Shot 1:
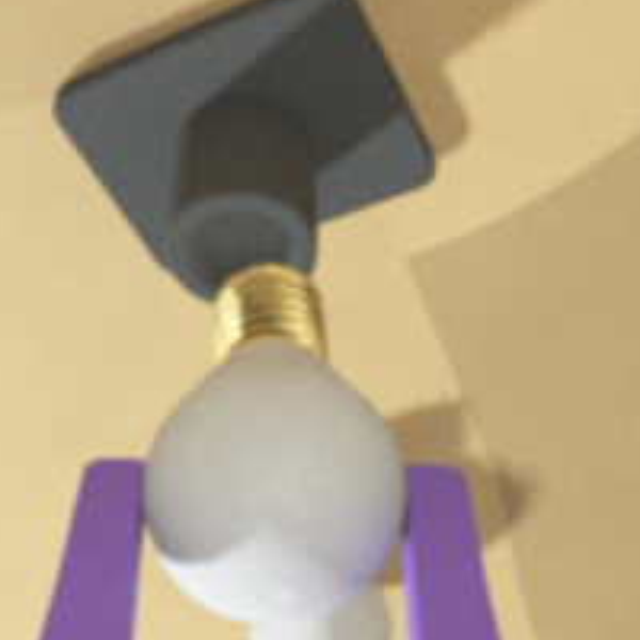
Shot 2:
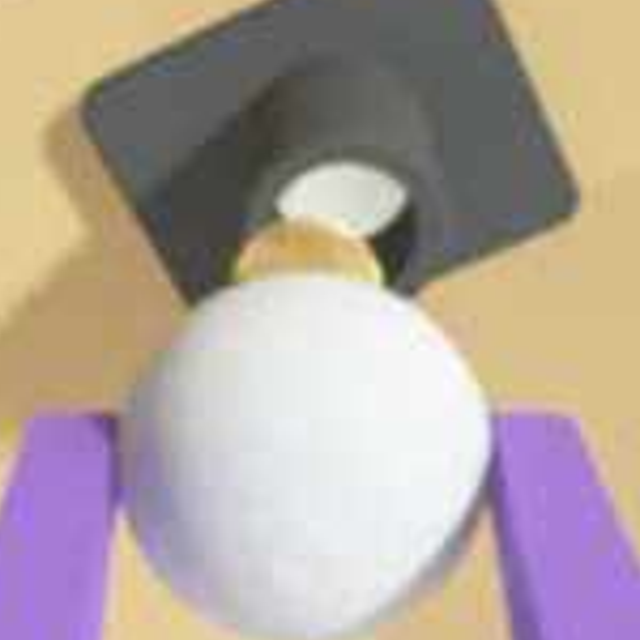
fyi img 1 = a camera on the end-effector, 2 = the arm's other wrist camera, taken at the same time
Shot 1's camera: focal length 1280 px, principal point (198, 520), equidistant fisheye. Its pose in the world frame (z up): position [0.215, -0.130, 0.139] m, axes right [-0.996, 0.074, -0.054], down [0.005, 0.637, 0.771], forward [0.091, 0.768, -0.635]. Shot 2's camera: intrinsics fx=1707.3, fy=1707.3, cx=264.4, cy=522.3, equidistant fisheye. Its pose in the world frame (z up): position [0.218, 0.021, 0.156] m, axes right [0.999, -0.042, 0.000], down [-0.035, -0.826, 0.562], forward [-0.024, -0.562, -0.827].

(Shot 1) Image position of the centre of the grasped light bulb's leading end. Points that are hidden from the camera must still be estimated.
(270, 304)
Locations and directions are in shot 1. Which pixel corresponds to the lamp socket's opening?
(240, 254)
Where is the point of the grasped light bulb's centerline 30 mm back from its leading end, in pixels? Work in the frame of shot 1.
(274, 519)
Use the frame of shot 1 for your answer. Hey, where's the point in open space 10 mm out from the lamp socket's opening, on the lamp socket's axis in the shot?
(238, 311)
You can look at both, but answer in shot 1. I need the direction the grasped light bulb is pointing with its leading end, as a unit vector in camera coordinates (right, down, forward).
[0.03, -0.77, 0.64]
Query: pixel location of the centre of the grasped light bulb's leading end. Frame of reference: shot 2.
(306, 282)
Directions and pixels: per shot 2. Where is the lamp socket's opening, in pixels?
(345, 233)
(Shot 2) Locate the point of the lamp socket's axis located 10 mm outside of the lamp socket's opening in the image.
(350, 285)
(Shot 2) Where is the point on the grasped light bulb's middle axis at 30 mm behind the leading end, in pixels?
(302, 487)
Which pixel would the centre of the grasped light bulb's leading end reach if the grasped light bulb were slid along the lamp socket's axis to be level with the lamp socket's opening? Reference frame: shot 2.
(303, 235)
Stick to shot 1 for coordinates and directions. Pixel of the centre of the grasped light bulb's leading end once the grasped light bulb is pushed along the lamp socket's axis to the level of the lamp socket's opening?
(271, 253)
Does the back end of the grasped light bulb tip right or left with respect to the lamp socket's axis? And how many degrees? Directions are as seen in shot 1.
right, 2°
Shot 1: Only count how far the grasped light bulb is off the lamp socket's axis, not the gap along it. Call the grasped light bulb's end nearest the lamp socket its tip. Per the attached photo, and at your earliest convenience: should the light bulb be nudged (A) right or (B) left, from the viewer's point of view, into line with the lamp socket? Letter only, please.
B
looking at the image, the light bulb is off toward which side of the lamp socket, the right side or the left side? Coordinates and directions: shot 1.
the right side
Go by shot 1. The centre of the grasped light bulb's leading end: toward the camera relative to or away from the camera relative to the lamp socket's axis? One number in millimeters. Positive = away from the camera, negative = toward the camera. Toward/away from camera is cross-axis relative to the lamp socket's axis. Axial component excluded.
0
